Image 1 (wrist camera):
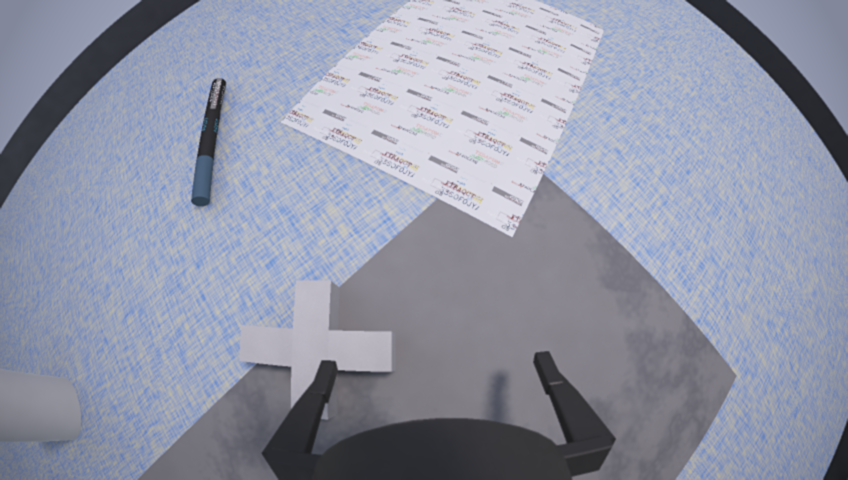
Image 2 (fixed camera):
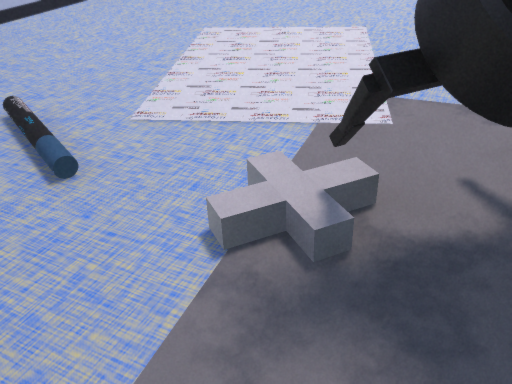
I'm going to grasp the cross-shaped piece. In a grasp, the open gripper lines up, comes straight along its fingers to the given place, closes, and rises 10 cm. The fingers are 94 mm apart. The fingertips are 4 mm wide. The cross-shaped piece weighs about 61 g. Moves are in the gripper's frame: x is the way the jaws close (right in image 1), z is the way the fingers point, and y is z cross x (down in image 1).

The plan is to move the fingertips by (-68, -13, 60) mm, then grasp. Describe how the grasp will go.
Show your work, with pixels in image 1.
Open fingertips: (256, 285) and (396, 283)
Their height above the table: 8 mm
Way in: clear.
The fingers overlap it by 17 mm from their tips.
Width at the pads: 22 mm
Once gripped, the pads press on it head-on.
Weight: about 61 g
Center of mass: (315, 349)
The pads can hold that.
Answer: It's held firmly, and lifts cleanly.

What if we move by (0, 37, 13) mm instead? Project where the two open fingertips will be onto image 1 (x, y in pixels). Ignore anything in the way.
(354, 399) and (518, 392)

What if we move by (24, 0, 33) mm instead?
(391, 326) and (556, 316)

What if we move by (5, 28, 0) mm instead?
(356, 404) and (534, 395)
